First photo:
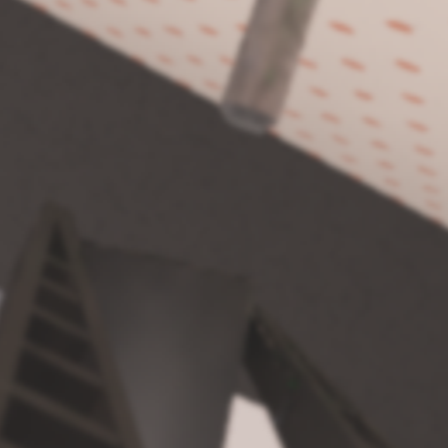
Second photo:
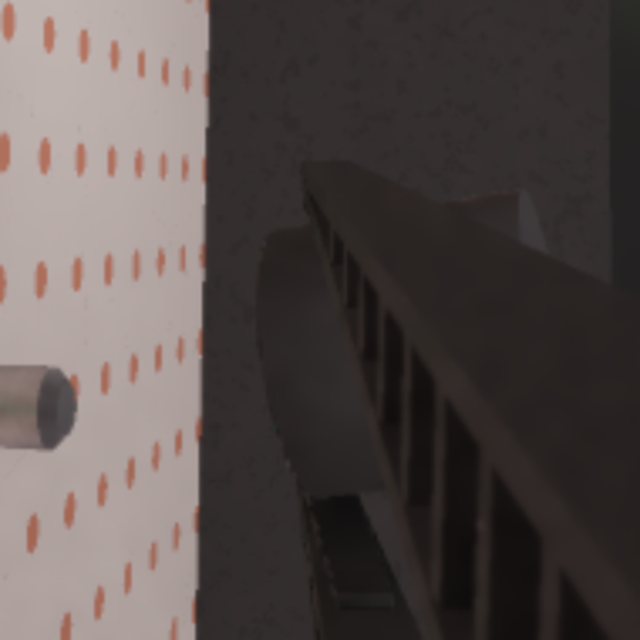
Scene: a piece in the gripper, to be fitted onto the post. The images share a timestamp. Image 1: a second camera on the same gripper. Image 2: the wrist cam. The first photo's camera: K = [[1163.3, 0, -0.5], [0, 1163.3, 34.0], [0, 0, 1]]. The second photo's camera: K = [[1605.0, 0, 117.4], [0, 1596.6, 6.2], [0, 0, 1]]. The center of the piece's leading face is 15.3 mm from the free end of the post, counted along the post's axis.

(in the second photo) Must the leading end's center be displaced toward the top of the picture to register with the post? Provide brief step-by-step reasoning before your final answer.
Leading end at (295, 360), post at (66, 408)
Gap along the axis ≈ 15.3 mm
Pushed straight on, it lands at (127, 355)
Its miss has a component of 56.0 px toward the top of the picture
Scale that way ≈ 12.16 px/mm
Offset = 56.0 / 12.16 = 4.6 mm
Answer: no
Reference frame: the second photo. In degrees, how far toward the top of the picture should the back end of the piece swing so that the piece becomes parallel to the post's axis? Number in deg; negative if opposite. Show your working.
Leading end at (295, 360)
10 mm back along its center line: (412, 345)
If it were straight, that would be at (413, 364)
The difference has a component of 19.4 px toward the top of the picture
At about 12.31 px/mm, that's 19.4 / 12.31 = 1.6 mm
Its back end leans asin(1.6 / 10) = 9° that way, so its leading end points toward the bottom of the picture
Answer: -9
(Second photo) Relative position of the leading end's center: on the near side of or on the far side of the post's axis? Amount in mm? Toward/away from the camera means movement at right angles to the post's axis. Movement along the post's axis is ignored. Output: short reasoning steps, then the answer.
The second photo: leading end at (295, 360), post at (66, 408)
The first photo: leading end at (159, 258), post at (245, 124)
Let g be the gap along the axis, d the offset away from the second photo's camera, and s the offset downward in the second photo
s ≈ -4.6 mm
In the second photo it looks 19.2 mm out along the axis: 0.92 g + 0.38 d + 0.01 s = 19.2
In the first photo it looks -4.5 mm across the axis (right is positive): -0.61 d - 0.79 s = -4.5
Solving: g = 15.4 mm, d = 13.3 mm
Answer: 13.3 mm to the far side
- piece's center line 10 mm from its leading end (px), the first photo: (142, 344)
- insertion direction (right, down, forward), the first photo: [0.35, -0.91, 0.23]
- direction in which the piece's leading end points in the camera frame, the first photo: [0.22, -0.96, 0.17]
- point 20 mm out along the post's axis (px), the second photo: (311, 420)
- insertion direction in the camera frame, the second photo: [-0.93, 0.05, 0.35]
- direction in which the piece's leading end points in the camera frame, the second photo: [-0.93, 0.20, 0.32]
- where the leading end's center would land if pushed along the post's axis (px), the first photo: (200, 136)
